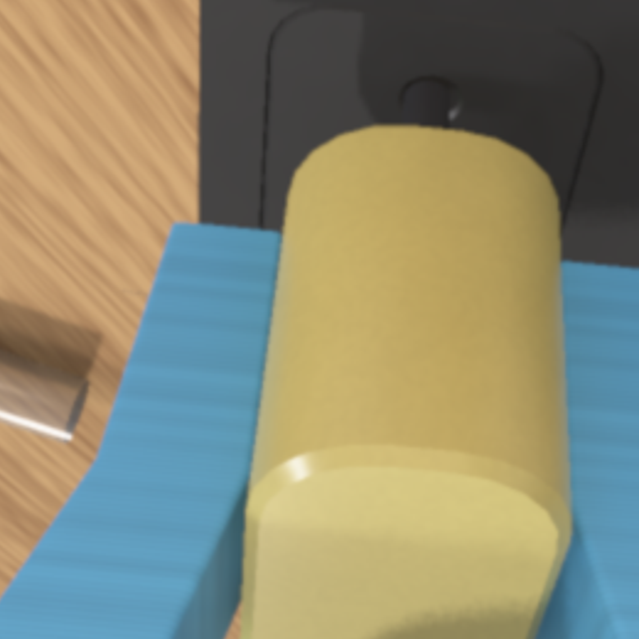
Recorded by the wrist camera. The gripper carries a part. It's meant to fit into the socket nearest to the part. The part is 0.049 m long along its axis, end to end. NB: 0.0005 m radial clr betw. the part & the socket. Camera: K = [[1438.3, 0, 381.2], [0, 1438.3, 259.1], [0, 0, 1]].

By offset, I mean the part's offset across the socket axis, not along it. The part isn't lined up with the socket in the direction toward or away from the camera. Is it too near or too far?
Too near
